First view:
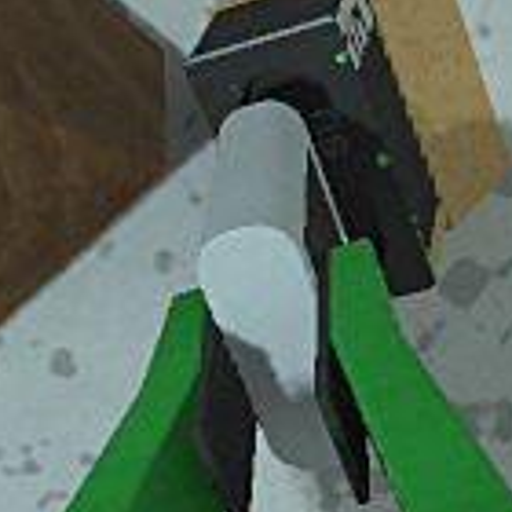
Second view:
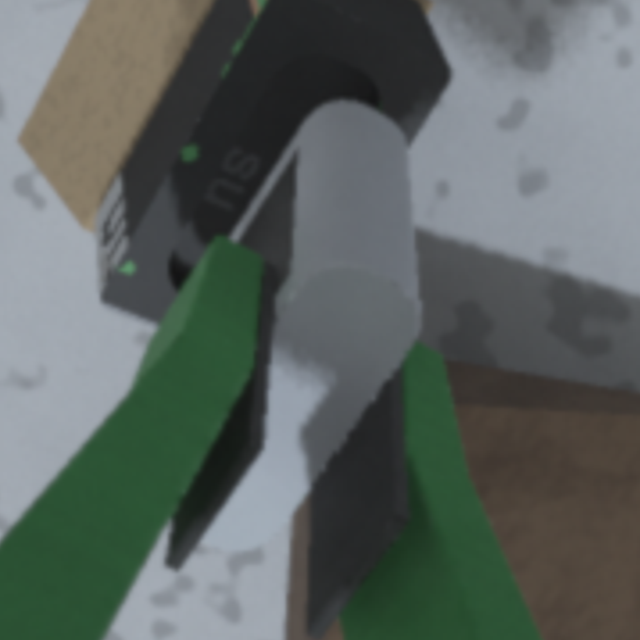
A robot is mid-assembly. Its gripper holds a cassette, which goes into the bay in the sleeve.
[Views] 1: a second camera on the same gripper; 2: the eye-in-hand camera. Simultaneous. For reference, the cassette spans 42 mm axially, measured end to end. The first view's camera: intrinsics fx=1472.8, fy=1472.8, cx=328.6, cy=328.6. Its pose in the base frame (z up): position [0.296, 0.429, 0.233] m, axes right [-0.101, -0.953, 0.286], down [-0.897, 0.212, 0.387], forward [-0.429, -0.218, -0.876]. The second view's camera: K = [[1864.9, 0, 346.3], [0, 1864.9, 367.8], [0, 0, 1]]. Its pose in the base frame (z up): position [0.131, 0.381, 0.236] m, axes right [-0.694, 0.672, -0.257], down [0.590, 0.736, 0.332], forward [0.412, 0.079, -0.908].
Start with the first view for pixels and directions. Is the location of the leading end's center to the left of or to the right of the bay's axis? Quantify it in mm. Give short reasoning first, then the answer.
Leading end at [291, 211], bay at [313, 178]
Gap along the axis ≈ 9.4 mm
Pushed straight in, it lands at [301, 182]
Its miss has a component of 10.2 px left
Scale that way ≈ 6.47 px/mm
Offset = 10.2 / 6.47 = 1.6 mm
Answer: left, 1.6 mm
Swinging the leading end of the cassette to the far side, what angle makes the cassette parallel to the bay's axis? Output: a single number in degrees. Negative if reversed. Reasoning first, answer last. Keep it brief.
Leading end at [291, 211]
30 mm back along its center line: [286, 307]
If it were straight, that would be at [253, 319]
The difference has a component of 20.1 px to the near side
At about 6.23 px/mm, that's 20.1 / 6.23 = 3.2 mm
Its tail end leans asin(3.2 / 30) = 6° that way, so its leading end points to the far side
Answer: -6
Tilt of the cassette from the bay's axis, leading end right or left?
left
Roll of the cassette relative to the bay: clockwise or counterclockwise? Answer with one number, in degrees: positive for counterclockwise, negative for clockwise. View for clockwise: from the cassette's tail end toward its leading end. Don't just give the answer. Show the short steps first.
Across its leading end, its midline runs from [250, 224] to [332, 199]
Matched to the bay, that would run from [251, 225] to [332, 197]
So it's rolled about 2° clockwise
Answer: -2
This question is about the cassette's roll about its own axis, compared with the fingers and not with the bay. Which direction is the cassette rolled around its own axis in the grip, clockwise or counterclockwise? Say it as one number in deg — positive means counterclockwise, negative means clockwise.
0
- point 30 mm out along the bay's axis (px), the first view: [279, 278]
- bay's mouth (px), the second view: [272, 189]
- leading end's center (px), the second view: [297, 232]
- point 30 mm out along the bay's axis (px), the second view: [303, 318]
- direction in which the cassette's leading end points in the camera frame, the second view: [0.00, -0.49, 0.87]
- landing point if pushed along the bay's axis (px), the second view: [288, 195]
